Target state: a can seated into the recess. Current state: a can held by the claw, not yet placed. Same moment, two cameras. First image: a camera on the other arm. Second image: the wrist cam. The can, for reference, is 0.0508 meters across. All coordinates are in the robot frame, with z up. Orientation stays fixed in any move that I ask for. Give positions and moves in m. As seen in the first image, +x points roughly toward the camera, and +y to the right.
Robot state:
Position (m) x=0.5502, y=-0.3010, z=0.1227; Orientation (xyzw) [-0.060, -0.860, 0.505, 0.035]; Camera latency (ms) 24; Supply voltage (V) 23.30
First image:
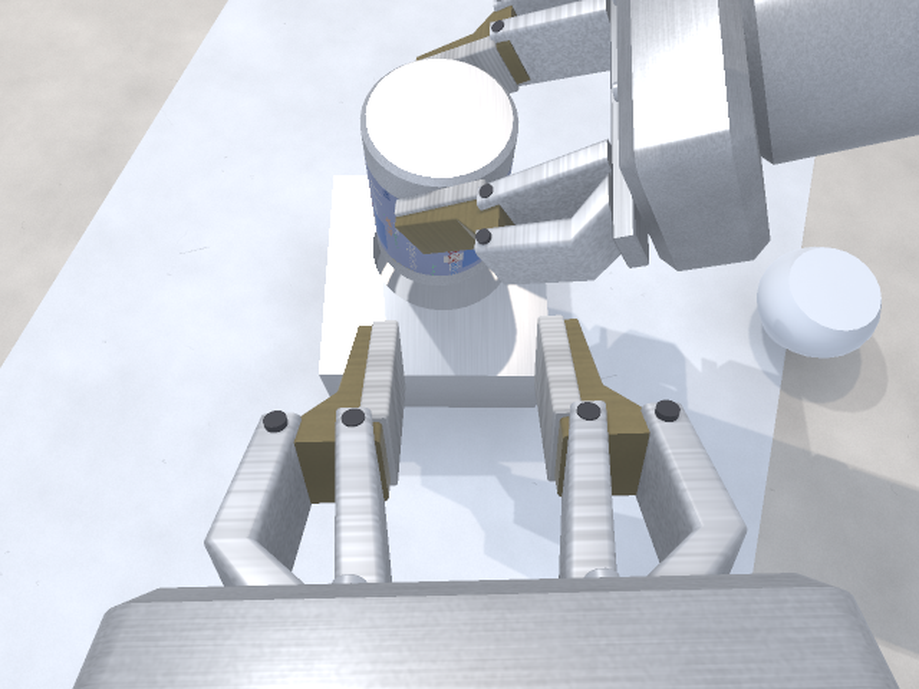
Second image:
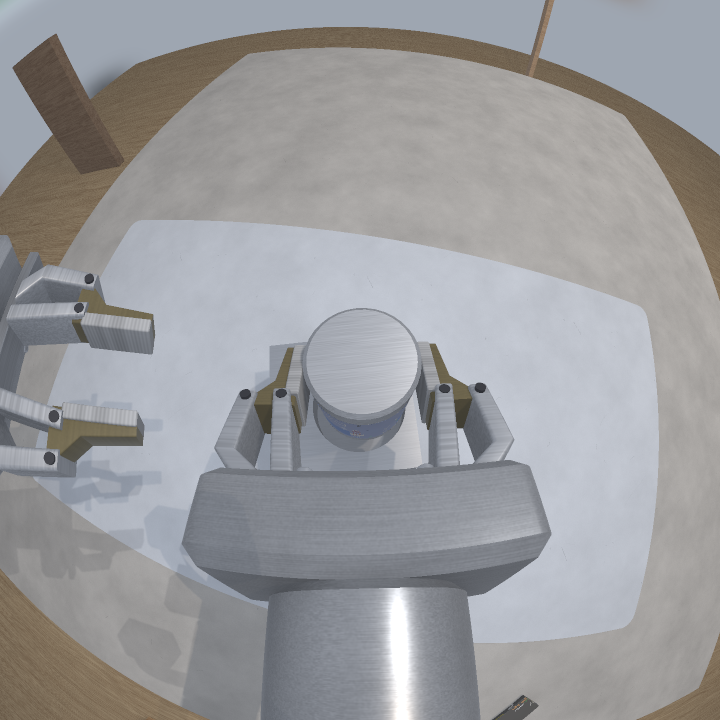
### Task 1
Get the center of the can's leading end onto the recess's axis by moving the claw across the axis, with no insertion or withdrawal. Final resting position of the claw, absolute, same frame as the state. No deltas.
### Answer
x=0.5532, y=-0.2992, z=0.1227
